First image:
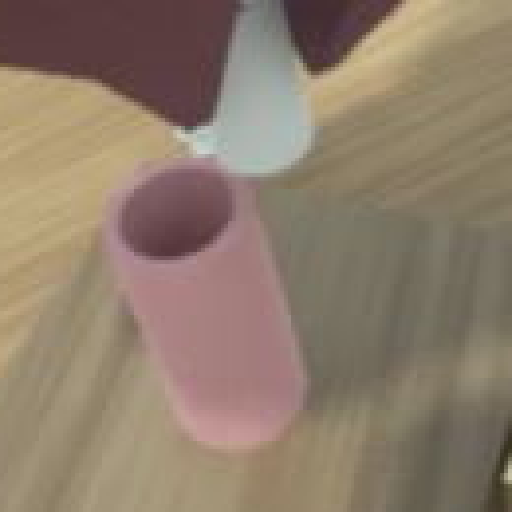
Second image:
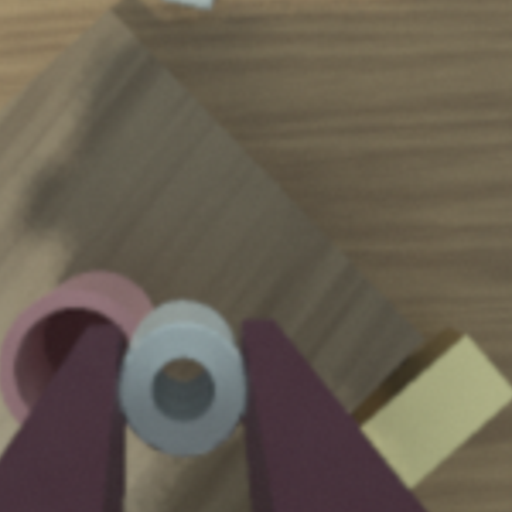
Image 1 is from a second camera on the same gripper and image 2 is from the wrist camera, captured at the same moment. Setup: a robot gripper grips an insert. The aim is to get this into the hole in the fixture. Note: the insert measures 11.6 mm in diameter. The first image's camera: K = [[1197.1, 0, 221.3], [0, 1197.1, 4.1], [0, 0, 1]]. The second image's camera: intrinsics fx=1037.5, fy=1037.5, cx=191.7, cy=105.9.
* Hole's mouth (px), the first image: (176, 211)
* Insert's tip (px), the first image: (263, 138)
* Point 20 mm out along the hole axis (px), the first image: (128, 80)
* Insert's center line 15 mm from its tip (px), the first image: (234, 38)
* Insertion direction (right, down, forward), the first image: [0.22, 0.77, 0.59]
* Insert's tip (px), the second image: (183, 354)
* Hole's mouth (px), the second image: (74, 368)
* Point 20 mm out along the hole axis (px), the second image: (53, 401)
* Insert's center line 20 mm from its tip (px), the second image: (183, 384)
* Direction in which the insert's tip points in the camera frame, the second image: [-0.01, 0.10, 0.99]
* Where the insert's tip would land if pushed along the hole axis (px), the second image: (183, 350)
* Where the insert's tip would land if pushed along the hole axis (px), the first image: (268, 158)
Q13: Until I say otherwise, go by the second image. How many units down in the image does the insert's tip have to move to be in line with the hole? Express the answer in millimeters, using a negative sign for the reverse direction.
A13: 2
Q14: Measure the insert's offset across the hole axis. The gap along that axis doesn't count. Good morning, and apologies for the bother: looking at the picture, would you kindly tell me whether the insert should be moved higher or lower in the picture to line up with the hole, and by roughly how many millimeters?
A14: Lower, by 2 mm
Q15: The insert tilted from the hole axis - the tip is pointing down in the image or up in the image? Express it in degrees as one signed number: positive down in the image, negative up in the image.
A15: 0
